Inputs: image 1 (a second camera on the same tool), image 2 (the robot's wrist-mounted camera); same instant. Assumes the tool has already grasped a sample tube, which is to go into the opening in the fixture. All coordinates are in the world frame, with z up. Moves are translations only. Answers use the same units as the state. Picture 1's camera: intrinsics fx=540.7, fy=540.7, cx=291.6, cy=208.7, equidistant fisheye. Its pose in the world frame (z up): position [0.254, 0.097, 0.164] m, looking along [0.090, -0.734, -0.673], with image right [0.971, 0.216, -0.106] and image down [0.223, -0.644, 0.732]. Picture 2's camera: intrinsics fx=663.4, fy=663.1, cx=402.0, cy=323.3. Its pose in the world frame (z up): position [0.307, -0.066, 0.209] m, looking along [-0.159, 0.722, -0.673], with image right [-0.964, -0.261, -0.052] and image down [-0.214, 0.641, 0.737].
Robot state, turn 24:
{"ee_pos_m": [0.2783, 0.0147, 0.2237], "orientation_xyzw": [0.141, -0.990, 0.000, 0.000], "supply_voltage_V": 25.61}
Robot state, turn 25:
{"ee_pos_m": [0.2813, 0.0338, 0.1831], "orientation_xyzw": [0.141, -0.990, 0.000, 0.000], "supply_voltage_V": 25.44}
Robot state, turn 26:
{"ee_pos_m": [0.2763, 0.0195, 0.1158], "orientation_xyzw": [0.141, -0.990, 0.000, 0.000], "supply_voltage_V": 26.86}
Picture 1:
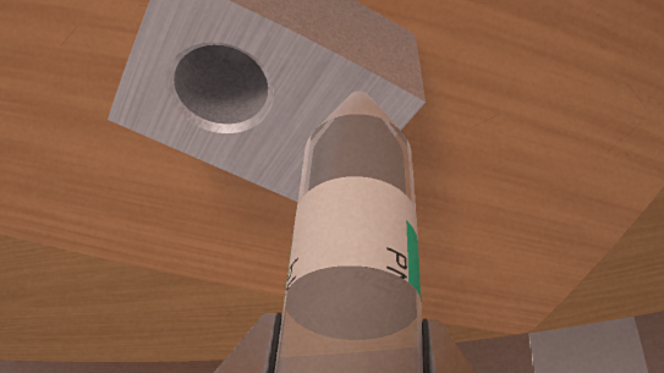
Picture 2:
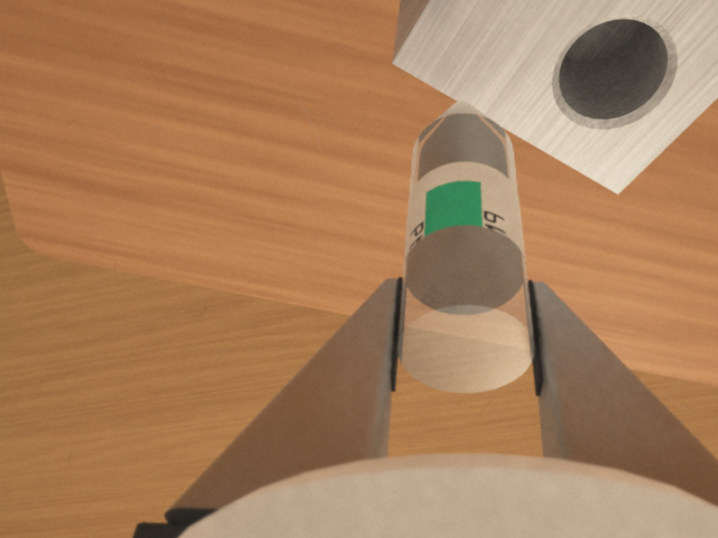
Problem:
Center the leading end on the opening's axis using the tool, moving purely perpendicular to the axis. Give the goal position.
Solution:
[0.2393, 0.0039, 0.1158]
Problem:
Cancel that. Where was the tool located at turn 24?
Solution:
[0.2783, 0.0147, 0.2237]
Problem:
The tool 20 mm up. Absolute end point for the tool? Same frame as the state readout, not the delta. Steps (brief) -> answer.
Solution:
Now at [0.2763, 0.0195, 0.1158]
Move by [0.0000, 0.0000, 0.0200]
x: 0.2763 + 0.0000 = 0.2763
y: 0.0195 + 0.0000 = 0.0195
z: 0.1158 + 0.0200 = 0.1358
Answer: [0.2763, 0.0195, 0.1358]
